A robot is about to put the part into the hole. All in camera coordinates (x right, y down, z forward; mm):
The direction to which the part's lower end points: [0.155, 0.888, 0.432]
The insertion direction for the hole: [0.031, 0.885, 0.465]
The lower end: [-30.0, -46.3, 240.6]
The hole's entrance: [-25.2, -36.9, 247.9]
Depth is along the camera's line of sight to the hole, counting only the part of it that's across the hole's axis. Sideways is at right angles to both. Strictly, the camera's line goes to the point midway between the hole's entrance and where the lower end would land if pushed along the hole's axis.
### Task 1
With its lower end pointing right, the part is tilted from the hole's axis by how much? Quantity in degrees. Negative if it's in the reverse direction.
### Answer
+7

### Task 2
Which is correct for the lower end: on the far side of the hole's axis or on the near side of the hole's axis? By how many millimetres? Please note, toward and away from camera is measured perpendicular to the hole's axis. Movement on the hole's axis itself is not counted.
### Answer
1.5 mm to the near side

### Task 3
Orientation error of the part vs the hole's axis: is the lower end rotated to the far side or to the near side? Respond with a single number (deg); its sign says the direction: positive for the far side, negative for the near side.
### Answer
-3

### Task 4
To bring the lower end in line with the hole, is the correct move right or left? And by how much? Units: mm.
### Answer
4.7 mm right
